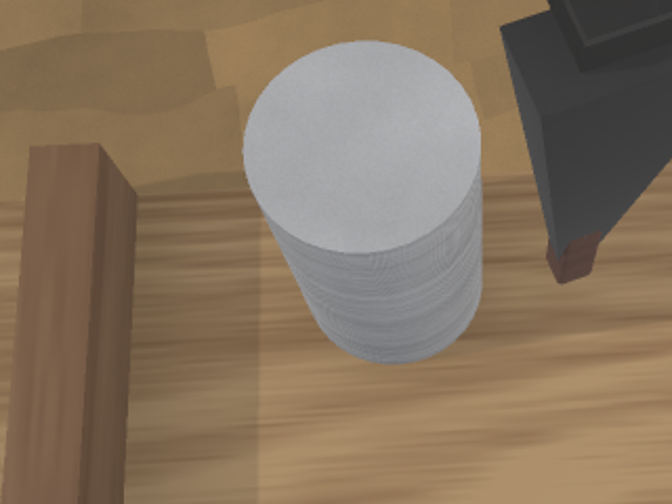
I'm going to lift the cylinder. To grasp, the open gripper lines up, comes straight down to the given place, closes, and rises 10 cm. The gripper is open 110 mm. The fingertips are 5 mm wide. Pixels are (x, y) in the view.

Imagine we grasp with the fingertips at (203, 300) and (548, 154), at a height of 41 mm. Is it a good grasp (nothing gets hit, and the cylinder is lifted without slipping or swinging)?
Yes.
